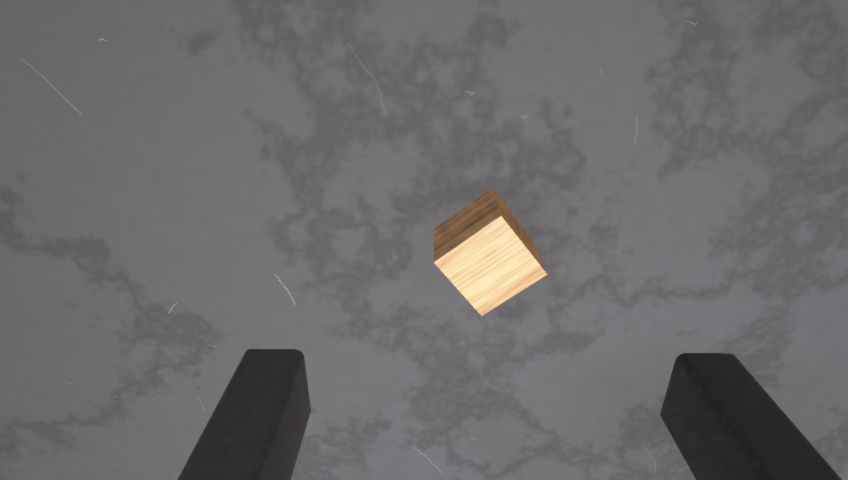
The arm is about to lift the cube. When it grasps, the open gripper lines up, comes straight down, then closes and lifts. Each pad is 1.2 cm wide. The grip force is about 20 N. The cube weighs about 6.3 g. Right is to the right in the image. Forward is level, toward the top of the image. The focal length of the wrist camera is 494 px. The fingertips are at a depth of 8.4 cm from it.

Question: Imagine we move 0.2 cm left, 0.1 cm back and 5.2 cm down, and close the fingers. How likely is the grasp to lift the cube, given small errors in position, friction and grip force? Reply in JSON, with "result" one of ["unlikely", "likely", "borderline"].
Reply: {"result": "borderline"}

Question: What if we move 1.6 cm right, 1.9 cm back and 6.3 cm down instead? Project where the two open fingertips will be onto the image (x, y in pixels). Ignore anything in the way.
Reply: (413, 287) and (616, 288)

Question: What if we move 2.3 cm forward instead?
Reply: (293, 266) and (698, 269)

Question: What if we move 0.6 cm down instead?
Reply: (315, 358) and (651, 362)

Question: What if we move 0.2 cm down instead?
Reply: (310, 374) and (661, 378)

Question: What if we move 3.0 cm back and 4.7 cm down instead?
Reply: (356, 348) and (572, 350)
